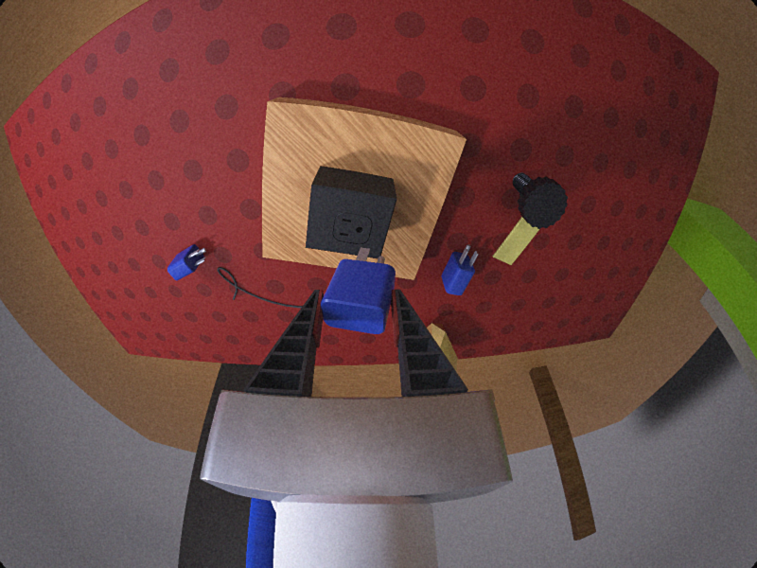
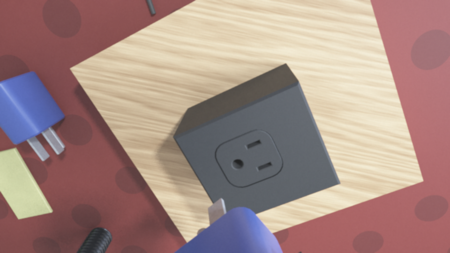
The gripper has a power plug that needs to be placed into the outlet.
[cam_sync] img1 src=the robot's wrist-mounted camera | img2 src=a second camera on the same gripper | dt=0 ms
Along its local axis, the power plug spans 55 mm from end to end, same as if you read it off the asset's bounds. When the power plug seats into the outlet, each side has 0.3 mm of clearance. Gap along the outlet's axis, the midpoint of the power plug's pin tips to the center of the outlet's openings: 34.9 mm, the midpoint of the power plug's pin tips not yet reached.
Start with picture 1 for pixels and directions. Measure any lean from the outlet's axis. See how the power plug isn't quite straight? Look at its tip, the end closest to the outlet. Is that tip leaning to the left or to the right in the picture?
Right
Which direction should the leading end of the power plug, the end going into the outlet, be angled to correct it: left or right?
left
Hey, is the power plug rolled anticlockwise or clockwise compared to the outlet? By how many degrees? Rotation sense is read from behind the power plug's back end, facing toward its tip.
anticlockwise, 11 degrees
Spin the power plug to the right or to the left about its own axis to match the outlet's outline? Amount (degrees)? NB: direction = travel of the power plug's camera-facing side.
right, 11 degrees
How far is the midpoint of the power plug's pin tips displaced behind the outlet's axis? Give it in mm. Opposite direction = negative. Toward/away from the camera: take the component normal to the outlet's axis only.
0.5
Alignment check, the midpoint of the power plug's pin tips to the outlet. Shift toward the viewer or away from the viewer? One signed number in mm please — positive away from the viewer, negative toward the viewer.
-0.5
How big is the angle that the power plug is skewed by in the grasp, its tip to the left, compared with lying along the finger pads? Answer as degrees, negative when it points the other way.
-12
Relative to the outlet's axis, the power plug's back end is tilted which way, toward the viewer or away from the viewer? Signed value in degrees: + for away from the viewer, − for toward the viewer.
1
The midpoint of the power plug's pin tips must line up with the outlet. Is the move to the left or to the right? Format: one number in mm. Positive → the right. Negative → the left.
-15.5
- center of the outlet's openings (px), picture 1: (352, 228)
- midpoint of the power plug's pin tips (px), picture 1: (373, 257)
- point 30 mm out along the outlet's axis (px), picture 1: (350, 251)
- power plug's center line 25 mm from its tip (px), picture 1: (364, 281)
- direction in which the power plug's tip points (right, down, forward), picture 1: [0.18, -0.66, 0.73]
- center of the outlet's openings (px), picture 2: (248, 159)
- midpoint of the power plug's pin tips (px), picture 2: (215, 223)
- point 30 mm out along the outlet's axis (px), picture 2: (250, 197)
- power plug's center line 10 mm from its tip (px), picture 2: (217, 239)
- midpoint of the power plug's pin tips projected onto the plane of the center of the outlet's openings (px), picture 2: (221, 174)
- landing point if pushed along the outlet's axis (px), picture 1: (372, 230)
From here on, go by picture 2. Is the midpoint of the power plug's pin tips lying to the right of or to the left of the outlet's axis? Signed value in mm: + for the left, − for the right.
12.7
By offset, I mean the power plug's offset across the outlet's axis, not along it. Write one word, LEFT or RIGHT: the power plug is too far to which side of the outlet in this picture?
LEFT
